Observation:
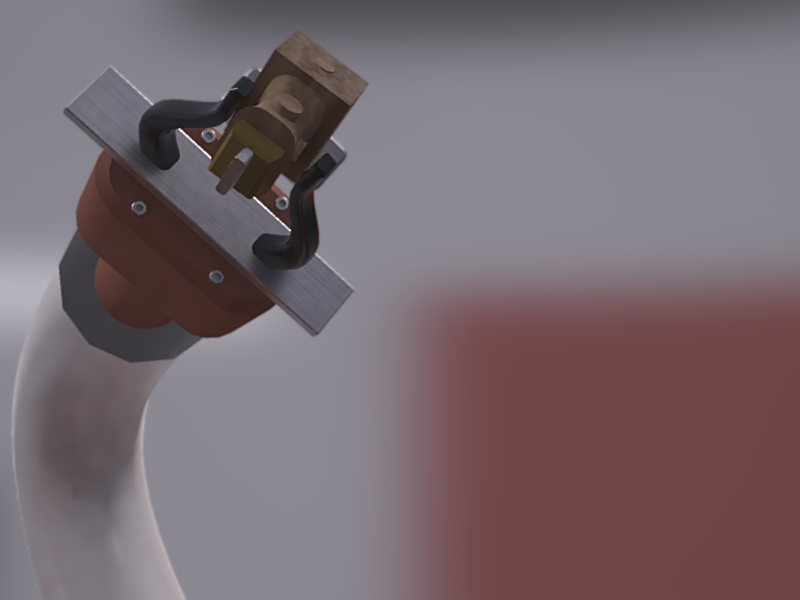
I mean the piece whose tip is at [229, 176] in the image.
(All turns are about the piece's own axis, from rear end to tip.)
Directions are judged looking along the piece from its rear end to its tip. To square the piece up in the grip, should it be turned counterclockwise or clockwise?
Counterclockwise
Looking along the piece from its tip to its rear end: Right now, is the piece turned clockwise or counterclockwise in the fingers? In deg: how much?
Counterclockwise, 7.6°
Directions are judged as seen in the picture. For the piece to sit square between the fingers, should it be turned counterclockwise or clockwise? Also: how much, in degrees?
Clockwise, 7.6°
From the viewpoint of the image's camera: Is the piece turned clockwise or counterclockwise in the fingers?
Counterclockwise
